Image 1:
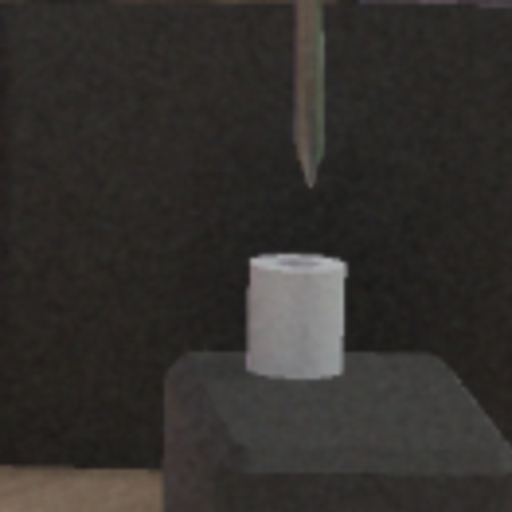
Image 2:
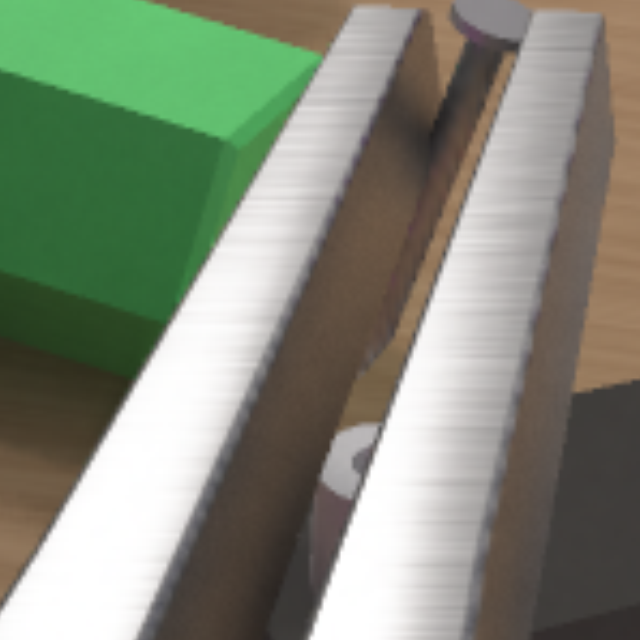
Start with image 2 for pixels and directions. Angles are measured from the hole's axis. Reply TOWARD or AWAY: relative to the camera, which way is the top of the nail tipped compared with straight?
AWAY
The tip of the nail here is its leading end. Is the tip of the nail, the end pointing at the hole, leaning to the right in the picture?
No
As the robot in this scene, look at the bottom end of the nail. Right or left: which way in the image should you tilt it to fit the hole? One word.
right
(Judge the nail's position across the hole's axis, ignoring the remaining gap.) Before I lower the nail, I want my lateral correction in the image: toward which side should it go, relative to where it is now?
The right.
